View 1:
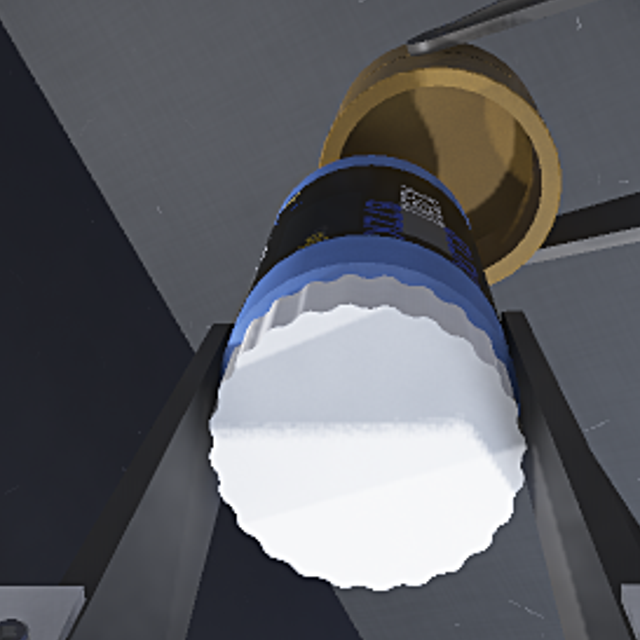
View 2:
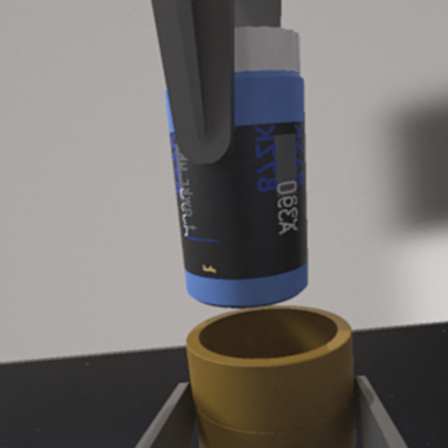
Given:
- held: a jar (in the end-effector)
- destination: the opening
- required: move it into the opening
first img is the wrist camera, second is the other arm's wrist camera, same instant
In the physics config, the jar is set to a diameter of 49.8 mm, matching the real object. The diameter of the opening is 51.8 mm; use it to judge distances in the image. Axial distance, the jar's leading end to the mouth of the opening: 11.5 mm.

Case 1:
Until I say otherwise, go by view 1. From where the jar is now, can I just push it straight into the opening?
No. Tilt the jar's rear end 3° left and 3° farther from the camera, pivoting on its leading end. Move the jar 15.0 mm right and 14.8 mm closer to the camera. Then push it straight in.
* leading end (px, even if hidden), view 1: [371, 250]
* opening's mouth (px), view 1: [436, 185]
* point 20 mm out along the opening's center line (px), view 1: [437, 211]
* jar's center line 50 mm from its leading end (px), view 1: [368, 336]
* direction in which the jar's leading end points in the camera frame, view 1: [0.12, -0.20, 0.97]
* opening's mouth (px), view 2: [267, 330]
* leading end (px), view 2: [247, 288]
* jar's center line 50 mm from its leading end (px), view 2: [239, 163]
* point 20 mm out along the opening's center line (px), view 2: [262, 278]
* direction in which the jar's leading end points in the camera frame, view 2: [0.08, 0.95, 0.31]
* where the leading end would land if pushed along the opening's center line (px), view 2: [249, 314]
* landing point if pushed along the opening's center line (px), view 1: [374, 233]

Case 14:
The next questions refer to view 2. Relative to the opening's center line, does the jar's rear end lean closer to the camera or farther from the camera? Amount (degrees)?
closer, 4°
